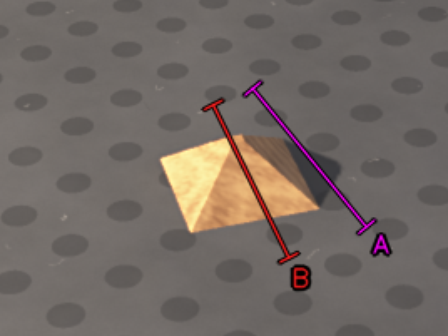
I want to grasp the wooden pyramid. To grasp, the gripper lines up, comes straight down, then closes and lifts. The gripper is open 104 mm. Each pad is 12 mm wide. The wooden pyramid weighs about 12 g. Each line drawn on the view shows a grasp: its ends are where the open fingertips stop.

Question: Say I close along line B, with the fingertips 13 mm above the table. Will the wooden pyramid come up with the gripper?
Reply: No.
